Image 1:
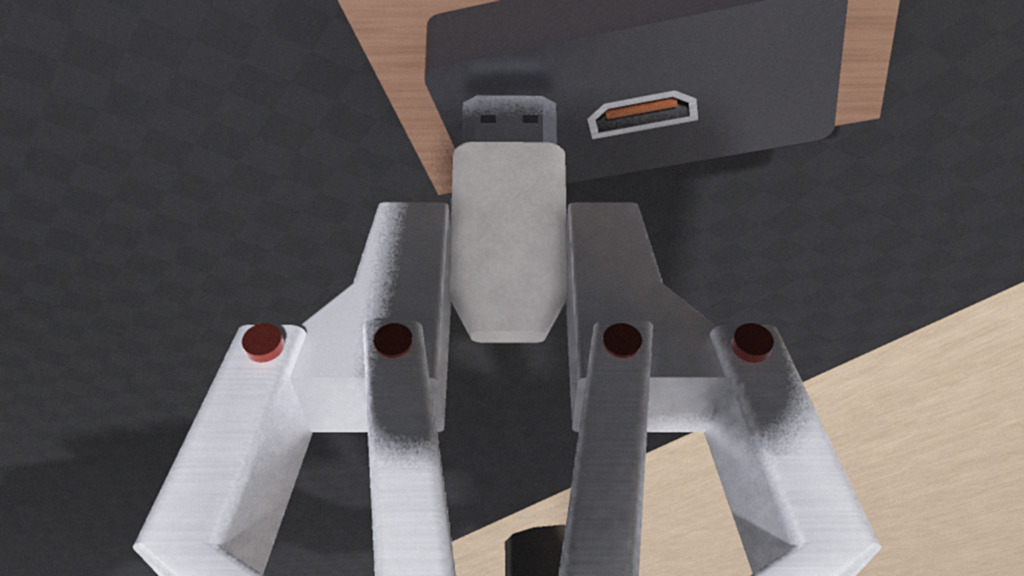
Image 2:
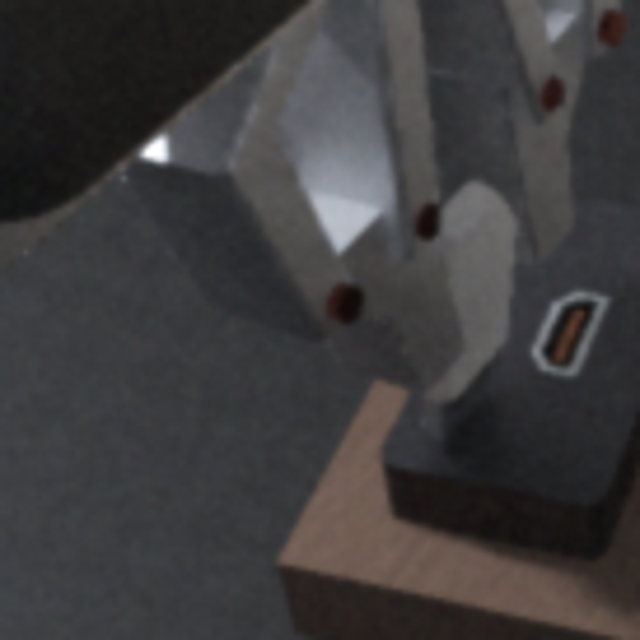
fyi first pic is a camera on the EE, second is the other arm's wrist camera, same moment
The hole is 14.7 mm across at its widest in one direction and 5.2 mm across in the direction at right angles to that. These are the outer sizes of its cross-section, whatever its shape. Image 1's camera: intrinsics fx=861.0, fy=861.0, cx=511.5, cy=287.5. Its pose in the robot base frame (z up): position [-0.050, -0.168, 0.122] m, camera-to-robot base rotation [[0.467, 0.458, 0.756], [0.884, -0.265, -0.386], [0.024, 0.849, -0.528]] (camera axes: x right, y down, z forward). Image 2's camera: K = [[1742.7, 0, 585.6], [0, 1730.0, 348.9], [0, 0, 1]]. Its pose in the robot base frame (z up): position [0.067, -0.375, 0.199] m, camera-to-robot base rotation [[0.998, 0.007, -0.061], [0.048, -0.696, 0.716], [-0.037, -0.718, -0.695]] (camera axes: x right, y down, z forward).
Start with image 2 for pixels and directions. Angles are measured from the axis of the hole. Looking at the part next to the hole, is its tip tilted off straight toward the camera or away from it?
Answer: Its tip is tilted off away from the camera.
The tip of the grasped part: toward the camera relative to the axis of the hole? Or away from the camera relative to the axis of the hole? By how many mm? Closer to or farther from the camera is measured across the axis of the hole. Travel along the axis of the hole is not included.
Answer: toward, 13.9 mm
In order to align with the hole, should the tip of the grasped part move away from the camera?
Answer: yes
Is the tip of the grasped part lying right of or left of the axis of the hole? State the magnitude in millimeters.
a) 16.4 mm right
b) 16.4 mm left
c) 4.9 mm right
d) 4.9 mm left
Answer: b
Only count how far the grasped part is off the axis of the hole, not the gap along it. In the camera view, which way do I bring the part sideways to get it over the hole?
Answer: To the right
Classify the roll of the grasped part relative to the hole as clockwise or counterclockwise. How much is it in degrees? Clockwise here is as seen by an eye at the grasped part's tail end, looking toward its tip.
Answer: clockwise, 13.9°
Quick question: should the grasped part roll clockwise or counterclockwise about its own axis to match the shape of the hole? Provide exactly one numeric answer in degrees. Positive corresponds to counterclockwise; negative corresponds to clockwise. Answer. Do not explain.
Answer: +13.9
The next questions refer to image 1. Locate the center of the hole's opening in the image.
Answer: [642, 113]
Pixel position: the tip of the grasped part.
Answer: [509, 103]
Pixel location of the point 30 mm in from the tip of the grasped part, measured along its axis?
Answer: [508, 286]
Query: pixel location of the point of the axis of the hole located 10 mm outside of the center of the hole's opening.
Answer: [648, 162]
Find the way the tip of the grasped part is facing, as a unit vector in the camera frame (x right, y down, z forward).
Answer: [0.00, -0.92, 0.39]
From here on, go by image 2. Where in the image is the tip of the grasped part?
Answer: [456, 400]
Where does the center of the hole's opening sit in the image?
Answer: [568, 331]
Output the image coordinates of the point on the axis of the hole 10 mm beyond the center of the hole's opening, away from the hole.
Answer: [564, 280]
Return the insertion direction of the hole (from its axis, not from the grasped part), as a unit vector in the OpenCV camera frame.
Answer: [0.04, 0.72, 0.70]
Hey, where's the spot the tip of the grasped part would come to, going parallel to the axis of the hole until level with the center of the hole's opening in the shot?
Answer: [457, 411]
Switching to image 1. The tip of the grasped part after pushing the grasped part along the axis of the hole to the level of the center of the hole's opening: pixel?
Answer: [509, 92]
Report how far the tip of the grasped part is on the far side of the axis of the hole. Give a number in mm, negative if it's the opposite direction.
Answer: -7.7
